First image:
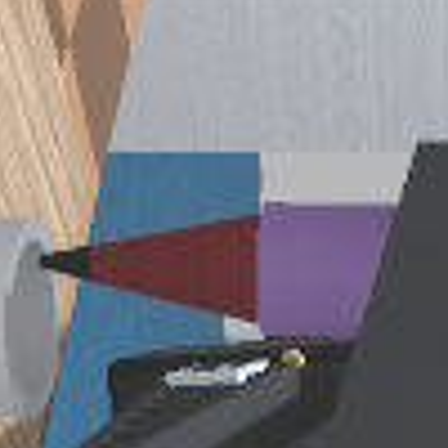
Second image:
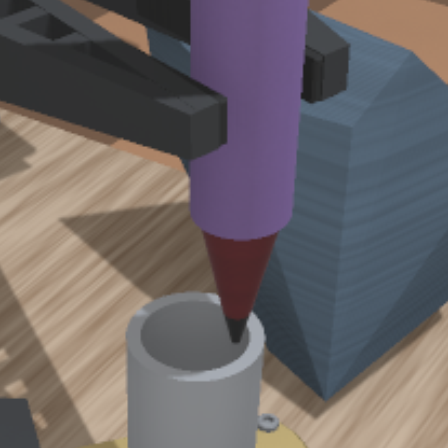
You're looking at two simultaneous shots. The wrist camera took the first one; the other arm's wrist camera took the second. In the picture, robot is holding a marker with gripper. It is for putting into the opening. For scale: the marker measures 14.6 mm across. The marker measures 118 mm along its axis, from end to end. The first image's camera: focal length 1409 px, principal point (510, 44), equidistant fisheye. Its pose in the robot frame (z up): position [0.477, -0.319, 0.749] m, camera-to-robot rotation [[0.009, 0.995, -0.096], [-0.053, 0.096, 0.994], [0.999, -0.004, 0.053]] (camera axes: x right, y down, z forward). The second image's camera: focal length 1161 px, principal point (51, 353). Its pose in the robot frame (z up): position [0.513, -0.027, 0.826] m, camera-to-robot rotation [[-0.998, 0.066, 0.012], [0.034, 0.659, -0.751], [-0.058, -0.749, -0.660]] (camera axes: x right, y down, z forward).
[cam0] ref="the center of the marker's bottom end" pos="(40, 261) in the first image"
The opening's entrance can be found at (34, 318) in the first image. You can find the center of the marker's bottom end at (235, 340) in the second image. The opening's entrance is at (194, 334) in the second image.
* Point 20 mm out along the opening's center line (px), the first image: (211, 322)
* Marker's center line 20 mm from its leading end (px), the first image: (216, 267)
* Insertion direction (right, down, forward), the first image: [-1.00, 0.00, -0.05]
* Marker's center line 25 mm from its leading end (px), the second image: (240, 211)
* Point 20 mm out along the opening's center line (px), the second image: (198, 232)
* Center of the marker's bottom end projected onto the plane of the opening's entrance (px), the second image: (235, 341)
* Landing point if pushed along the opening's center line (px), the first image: (38, 261)

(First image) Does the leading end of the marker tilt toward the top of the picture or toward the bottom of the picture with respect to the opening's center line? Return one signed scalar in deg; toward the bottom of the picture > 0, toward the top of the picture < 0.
-1

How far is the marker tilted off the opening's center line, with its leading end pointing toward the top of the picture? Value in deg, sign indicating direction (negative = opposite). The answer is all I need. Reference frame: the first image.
1

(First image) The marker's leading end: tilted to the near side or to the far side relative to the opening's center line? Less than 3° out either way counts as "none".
none

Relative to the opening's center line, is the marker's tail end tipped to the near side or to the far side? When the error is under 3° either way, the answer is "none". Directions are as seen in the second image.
none

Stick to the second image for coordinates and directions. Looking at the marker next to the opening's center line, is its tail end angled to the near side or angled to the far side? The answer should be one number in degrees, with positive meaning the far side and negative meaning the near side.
-1
